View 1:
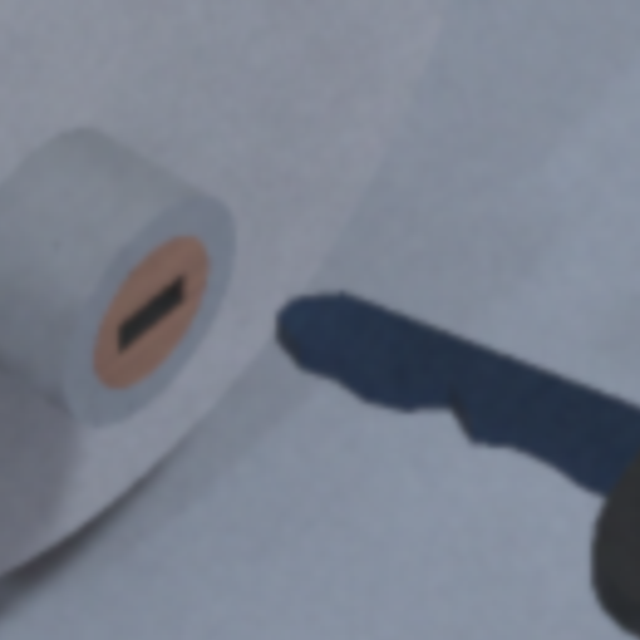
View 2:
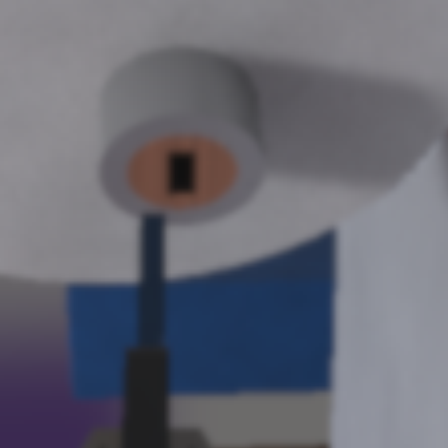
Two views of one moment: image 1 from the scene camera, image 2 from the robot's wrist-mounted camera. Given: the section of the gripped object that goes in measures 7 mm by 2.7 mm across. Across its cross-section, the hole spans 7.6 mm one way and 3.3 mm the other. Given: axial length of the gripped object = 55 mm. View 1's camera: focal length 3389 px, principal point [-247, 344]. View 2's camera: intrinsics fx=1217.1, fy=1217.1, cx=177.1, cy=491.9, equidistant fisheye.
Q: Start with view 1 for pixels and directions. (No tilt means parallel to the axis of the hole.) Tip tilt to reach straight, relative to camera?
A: 4° away from the camera.
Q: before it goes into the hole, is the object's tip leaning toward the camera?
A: yes
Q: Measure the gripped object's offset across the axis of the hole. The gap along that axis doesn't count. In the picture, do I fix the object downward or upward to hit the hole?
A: Fix it downward in the picture.
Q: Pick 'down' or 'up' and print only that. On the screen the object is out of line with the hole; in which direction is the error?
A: up
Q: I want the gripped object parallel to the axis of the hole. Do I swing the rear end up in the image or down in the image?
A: Down
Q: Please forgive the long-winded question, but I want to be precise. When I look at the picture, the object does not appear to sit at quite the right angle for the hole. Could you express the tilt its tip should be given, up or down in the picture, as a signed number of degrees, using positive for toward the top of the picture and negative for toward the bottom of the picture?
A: +9°
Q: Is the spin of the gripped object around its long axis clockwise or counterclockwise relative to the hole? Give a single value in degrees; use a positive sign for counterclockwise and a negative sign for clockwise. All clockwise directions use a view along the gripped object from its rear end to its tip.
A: 0
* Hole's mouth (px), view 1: [151, 312]
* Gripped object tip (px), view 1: [283, 319]
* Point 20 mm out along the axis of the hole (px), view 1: [364, 443]
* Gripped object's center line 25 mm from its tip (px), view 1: [599, 444]
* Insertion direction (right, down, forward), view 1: [-0.70, -0.47, 0.54]
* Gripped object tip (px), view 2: [154, 220]
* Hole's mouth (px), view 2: [182, 172]
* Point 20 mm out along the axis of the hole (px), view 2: [189, 309]
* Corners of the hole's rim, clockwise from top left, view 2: [168, 150], [196, 150], [195, 193], [168, 194]
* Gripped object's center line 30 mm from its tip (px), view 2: [149, 427]
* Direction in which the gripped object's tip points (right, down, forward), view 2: [0.00, -0.80, 0.60]
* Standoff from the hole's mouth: 9.9 mm
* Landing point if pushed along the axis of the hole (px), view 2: [151, 155]
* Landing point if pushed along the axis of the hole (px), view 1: [179, 257]
